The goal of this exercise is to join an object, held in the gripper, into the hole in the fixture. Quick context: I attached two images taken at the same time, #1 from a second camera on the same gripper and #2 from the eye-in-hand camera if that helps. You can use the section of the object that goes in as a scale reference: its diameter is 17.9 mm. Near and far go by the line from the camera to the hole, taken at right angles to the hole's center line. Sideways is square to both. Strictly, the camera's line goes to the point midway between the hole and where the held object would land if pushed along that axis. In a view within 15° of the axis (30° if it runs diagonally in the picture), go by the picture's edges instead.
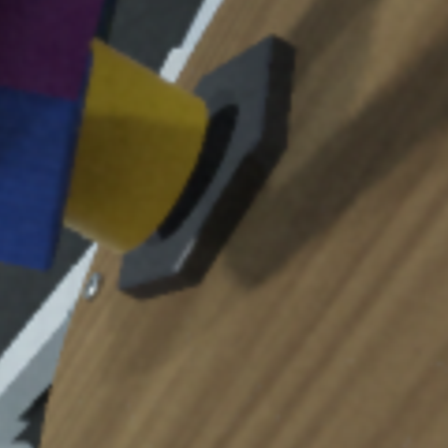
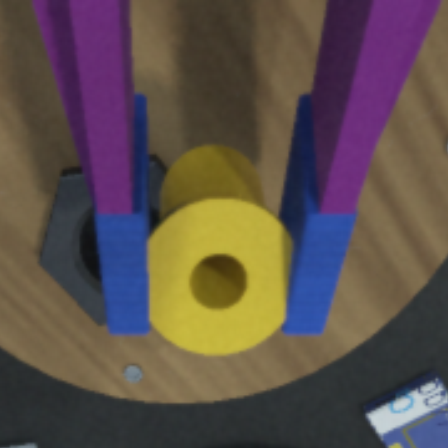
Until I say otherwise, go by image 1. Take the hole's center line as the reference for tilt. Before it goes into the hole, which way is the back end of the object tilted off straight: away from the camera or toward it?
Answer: The back end is tilted 3° toward the camera.
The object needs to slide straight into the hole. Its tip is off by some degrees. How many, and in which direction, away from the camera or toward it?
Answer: 3 degrees, away from the camera.
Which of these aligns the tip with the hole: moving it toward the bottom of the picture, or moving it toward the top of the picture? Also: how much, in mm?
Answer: 2.4 mm up
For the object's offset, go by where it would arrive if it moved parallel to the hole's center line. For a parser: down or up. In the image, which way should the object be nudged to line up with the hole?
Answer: up
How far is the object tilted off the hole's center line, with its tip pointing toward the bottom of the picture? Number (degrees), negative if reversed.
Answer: 1
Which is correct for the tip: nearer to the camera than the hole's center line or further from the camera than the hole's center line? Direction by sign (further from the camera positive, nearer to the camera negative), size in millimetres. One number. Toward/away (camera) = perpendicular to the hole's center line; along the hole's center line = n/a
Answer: -21.8
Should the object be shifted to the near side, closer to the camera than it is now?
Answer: No
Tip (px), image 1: (155, 176)
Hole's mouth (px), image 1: (188, 168)
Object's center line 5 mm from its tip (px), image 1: (117, 155)
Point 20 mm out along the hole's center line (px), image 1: (51, 95)
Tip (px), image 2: (211, 200)
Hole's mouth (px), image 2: (124, 251)
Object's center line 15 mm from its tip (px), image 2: (214, 238)
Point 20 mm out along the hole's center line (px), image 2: (117, 306)
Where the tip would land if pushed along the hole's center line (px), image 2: (211, 175)
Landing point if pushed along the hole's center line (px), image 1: (231, 216)
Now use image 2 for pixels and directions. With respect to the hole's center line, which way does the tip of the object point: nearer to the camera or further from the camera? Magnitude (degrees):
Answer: 3 deg further
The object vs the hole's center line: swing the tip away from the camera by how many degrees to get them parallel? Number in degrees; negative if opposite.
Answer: -3
